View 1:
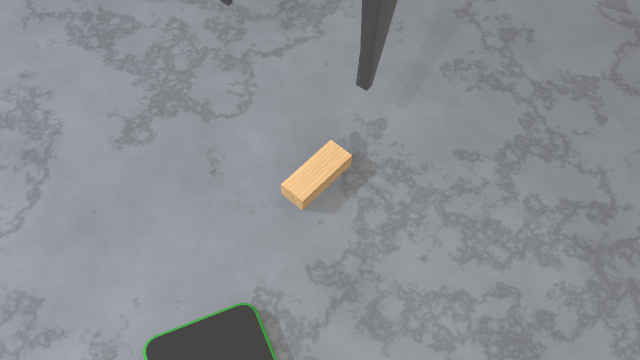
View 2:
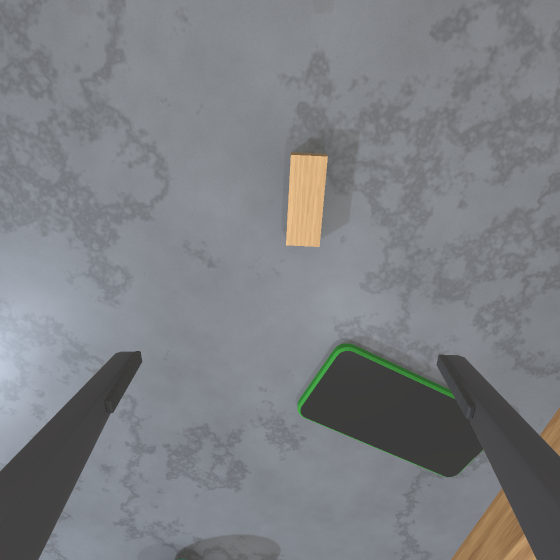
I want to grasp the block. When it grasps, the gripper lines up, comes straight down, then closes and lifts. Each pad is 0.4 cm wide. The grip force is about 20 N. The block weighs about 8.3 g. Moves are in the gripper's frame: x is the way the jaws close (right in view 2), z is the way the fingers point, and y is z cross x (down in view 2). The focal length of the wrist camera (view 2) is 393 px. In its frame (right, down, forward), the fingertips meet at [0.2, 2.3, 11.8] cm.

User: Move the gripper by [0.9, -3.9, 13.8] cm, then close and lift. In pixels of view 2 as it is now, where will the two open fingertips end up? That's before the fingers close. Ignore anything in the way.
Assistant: [228, 161] and [381, 161]

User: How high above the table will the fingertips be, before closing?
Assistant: 0.5 cm

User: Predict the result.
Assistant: It's held firmly, and lifts cleanly.

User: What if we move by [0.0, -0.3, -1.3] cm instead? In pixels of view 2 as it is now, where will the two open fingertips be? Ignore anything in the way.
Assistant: [123, 376] and [455, 380]

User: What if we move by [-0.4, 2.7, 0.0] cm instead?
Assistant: [143, 424] and [412, 428]
